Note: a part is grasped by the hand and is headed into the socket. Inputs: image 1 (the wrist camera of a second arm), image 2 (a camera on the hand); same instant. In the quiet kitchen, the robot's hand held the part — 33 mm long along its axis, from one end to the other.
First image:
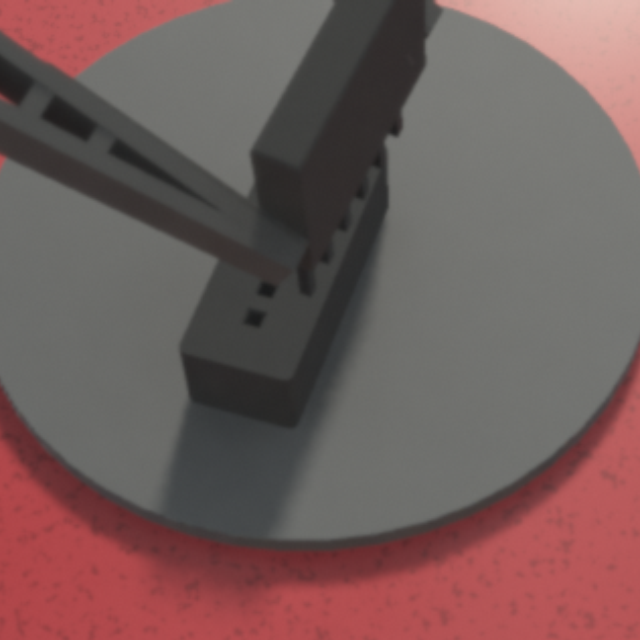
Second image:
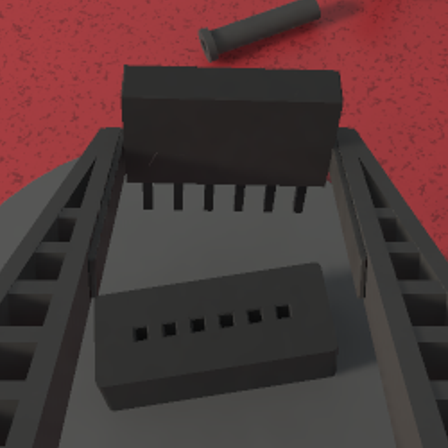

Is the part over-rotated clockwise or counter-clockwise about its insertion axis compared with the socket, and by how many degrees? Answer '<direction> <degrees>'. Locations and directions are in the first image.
clockwise 7.0
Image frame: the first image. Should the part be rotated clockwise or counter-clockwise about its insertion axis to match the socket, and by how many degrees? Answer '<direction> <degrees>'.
counter-clockwise 7.0
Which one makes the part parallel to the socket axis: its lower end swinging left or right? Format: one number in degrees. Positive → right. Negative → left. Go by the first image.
-1.4
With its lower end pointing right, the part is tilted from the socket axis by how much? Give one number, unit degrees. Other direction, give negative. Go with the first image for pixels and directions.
1.4
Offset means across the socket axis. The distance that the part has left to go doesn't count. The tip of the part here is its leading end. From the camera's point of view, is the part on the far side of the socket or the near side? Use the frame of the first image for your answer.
The near side
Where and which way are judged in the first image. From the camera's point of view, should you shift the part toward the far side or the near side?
The far side
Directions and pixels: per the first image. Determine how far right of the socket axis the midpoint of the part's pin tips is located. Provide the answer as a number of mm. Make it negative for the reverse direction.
9
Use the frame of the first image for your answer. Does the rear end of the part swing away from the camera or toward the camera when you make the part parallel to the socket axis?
away
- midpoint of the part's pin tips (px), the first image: [352, 209]
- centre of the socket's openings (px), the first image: [286, 246]
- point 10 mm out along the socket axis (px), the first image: [281, 199]
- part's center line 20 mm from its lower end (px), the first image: [344, 117]
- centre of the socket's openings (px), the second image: [212, 322]
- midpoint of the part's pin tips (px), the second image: [223, 207]
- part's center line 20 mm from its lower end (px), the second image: [228, 137]
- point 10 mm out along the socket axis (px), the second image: [207, 298]
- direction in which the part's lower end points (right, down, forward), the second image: [-0.04, 0.70, 0.71]
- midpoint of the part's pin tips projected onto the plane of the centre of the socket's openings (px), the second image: [230, 256]
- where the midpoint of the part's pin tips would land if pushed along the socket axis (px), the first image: [356, 294]
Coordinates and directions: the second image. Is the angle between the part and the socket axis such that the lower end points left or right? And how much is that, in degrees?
7.1° left
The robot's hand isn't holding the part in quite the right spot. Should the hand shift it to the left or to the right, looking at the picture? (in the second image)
It should shift it to the left.
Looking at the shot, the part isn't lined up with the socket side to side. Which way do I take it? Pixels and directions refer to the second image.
Left
